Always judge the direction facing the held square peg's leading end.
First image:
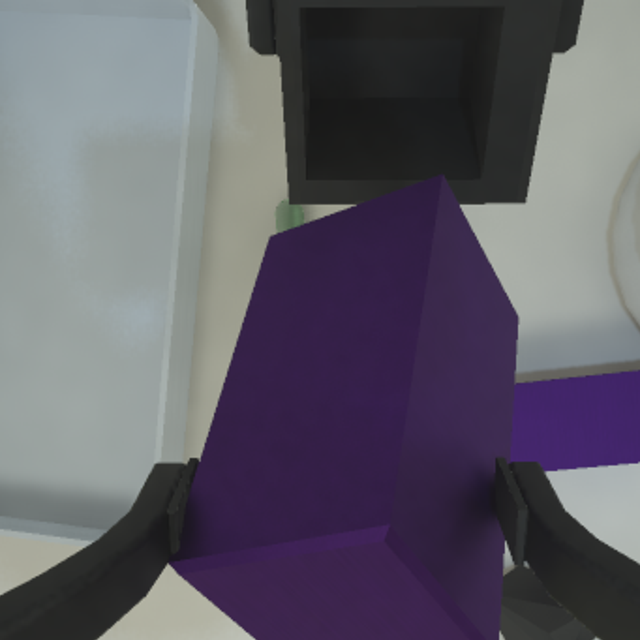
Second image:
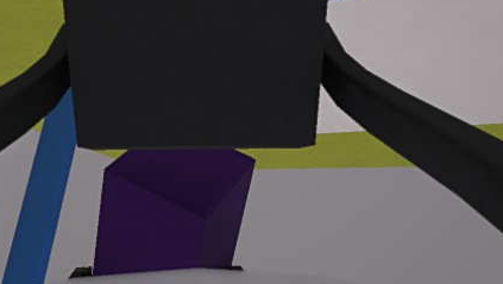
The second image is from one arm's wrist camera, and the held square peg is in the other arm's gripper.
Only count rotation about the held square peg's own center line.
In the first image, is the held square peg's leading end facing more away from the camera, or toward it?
away
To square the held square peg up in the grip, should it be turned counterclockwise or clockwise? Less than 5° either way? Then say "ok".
counterclockwise
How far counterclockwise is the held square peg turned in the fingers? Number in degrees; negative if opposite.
-29
